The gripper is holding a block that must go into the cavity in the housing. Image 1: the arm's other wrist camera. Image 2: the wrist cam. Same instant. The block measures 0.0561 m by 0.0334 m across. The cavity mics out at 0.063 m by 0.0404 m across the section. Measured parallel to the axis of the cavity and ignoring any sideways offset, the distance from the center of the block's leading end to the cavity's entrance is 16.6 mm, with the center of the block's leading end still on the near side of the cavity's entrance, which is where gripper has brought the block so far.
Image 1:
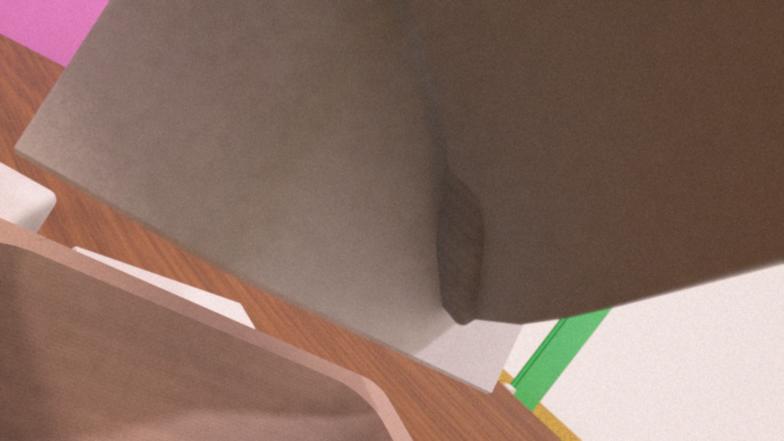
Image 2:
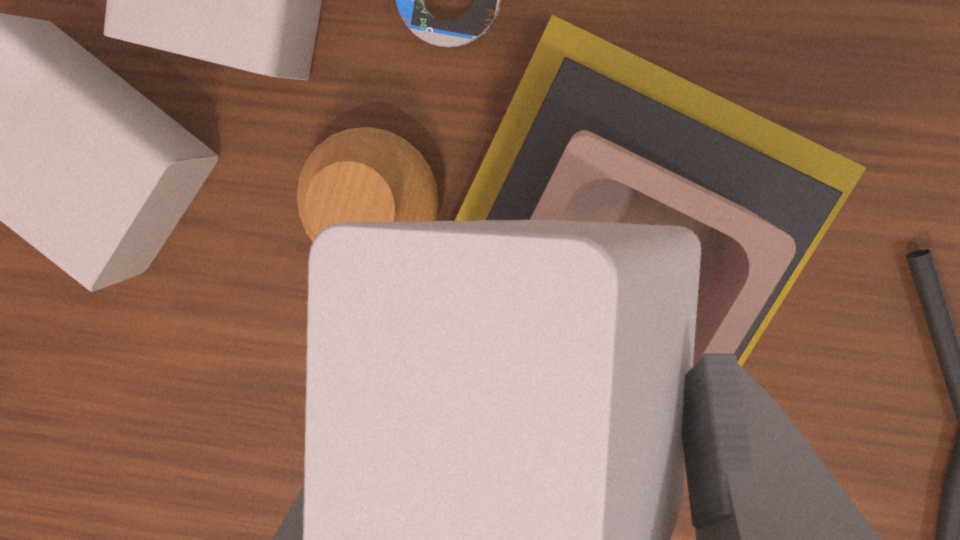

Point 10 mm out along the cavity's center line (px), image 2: [604, 353]
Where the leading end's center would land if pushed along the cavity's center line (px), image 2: [601, 340]
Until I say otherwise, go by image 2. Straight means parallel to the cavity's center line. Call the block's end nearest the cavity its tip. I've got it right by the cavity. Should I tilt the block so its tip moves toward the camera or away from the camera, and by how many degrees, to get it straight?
Tip toward the camera, 9°
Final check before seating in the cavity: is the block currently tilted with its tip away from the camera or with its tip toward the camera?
It is tilted with its tip 9° away from the camera.
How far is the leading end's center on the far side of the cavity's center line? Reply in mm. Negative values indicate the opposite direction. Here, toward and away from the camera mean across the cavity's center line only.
0.5
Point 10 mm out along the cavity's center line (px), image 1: [269, 344]
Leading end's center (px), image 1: [298, 297]
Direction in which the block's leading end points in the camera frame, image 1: [-0.46, 0.88, -0.15]
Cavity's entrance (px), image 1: [221, 412]
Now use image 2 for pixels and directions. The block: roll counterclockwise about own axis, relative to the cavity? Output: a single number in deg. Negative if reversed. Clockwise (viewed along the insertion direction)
25
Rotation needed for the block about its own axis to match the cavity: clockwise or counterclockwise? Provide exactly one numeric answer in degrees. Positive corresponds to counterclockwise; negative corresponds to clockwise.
-25
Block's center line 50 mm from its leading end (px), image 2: [518, 438]
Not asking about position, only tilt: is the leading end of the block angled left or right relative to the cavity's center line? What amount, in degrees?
Right, 14°
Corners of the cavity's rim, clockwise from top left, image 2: [587, 165], [764, 253], [617, 495], [459, 414]
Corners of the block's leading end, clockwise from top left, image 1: [1, 145], [323, 305], [494, 397], [226, 274]
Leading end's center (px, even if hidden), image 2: [603, 366]
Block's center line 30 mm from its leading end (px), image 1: [418, 74]
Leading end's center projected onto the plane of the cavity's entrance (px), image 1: [217, 411]
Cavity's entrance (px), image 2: [603, 338]
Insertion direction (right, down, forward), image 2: [0.15, -0.22, 0.96]
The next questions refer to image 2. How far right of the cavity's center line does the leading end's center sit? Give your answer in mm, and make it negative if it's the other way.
-0.3
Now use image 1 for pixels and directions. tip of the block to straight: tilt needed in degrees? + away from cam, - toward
+15°
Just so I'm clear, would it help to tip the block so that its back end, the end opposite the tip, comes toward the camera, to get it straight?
Yes
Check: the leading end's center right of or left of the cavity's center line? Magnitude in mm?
Left, 0.5 mm
